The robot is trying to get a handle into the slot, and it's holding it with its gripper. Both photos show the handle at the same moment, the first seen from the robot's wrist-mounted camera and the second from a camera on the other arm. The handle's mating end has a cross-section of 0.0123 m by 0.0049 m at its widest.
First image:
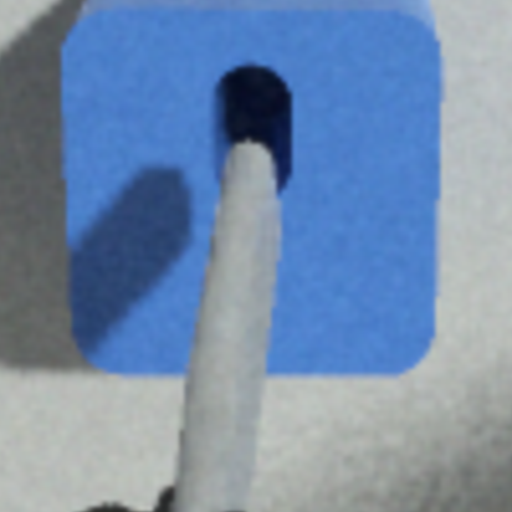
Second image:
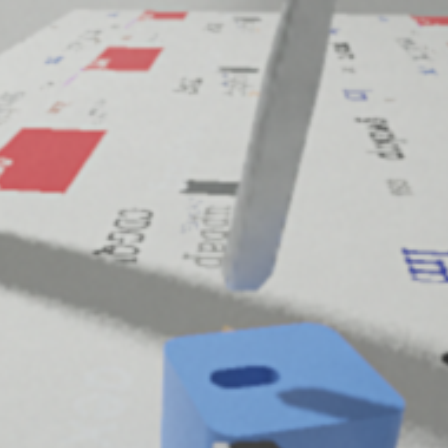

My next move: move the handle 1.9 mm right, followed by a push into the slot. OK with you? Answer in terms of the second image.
Not yet. Tilt the handle's tail end 8° left, pivoting on its leading end. Roll it 6° clockwise, as seen from its tail end. Then make that move, and push it straight in.
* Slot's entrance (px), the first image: (252, 134)
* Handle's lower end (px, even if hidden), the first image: (255, 179)
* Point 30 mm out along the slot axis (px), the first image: (241, 220)
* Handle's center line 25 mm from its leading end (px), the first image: (238, 298)
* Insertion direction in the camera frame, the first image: [0.02, -0.33, 0.94]
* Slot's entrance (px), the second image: (244, 376)
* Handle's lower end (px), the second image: (242, 288)
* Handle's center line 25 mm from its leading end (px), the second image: (268, 177)
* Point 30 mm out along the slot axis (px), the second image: (254, 254)
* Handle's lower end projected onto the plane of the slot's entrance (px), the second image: (236, 375)
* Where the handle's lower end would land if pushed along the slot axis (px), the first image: (262, 121)
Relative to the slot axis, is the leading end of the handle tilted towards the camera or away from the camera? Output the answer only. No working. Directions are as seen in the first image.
Towards
